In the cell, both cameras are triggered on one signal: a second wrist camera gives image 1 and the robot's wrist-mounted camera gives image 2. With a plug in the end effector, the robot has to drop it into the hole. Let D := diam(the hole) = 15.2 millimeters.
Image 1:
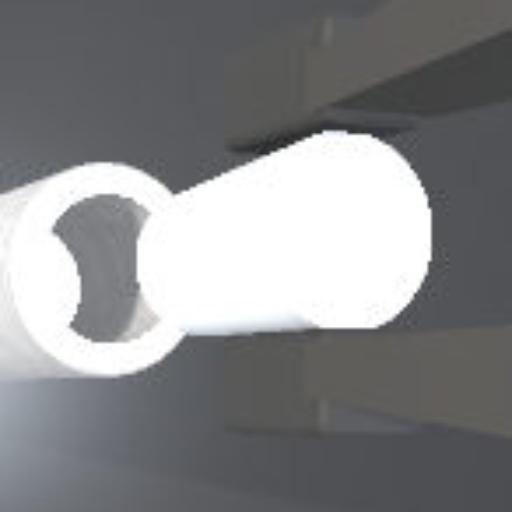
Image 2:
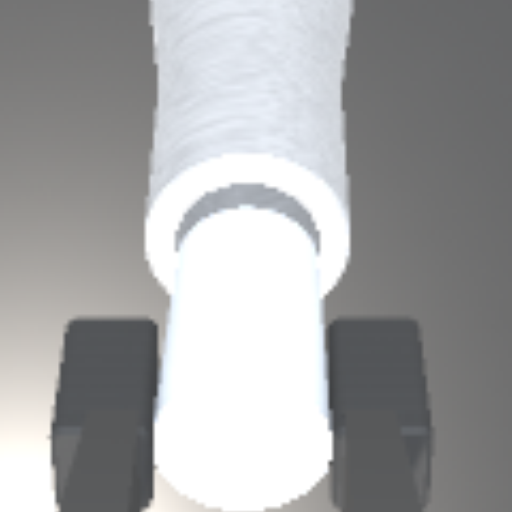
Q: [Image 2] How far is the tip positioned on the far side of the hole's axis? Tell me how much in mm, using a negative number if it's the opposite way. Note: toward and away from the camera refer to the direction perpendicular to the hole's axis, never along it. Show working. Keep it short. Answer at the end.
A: Image 2: tip at (247, 264), hole at (247, 243)
Image 1: tip at (202, 263), hole at (110, 269)
Let g be the gap along the axis, d the offset away from image 2's camera, and s the offset to the right in image 2
s ≈ 0.0 mm
In image 2 it looks 2.1 mm out along the axis: 0.57 g + 0.82 d = 2.1
In image 1 it looks 8.7 mm out along the axis: 0.42 g - 0.88 d - 0.2 s = 8.7
Solving: g = 10.6 mm, d = -4.8 mm
Answer: -4.8
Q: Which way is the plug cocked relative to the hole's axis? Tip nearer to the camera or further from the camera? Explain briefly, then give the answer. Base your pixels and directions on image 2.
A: If it were straight, the plug would be seen about 36° from end-on
It's seen about 38° from end-on
Its tail end leans 38 - 36 = 2° further from the camera, so its tip points nearer to the camera
Answer: nearer
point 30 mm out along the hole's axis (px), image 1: (262, 239)
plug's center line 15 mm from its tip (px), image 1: (280, 245)
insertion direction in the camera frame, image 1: [-0.36, -0.01, 0.93]
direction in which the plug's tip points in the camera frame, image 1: [-0.32, 0.00, 0.95]
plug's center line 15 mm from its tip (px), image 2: (244, 365)
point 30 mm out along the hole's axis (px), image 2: (244, 433)
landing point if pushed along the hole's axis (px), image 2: (248, 204)
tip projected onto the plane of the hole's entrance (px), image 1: (153, 272)
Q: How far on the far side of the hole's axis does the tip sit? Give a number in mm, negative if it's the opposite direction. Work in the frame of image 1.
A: 4.7
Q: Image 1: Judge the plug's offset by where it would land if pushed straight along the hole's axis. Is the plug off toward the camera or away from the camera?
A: away from the camera
